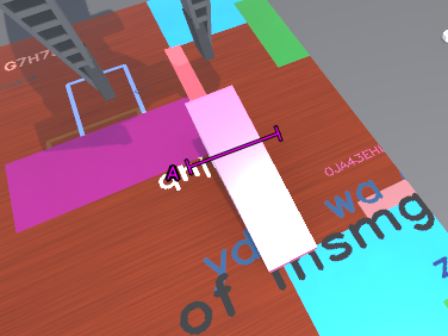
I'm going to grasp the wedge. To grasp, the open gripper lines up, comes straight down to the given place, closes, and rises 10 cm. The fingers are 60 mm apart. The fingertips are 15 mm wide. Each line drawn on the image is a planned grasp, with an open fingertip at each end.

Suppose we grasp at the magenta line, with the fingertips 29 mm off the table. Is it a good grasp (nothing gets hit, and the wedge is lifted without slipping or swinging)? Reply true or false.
true
